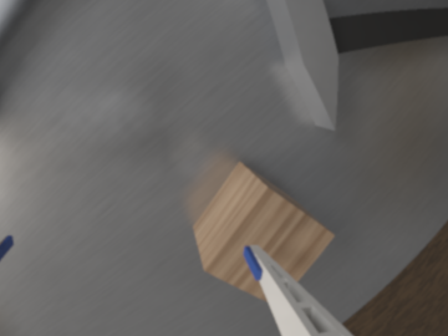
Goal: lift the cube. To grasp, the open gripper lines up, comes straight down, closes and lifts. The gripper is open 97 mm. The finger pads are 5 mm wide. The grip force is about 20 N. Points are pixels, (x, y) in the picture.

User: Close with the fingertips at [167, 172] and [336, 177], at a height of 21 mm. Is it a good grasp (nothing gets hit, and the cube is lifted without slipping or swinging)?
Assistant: No
